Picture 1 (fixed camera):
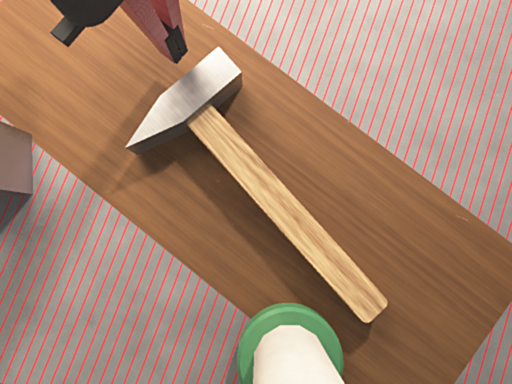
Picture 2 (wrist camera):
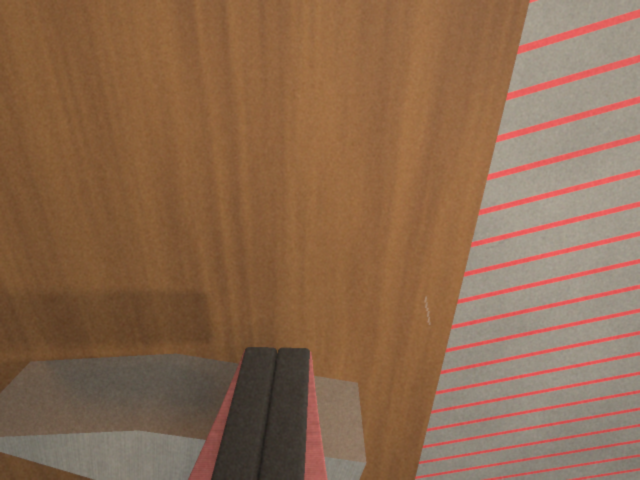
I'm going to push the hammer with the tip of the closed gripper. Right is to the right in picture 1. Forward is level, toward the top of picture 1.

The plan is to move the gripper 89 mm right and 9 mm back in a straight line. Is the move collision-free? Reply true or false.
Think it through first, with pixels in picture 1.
Path of the gripper's tip: (173, 50) to (273, 60)
Height above the table: 27 mm to 27 mm
After 19 mm, a finger hits the hammer at (197, 64).
Answer: false
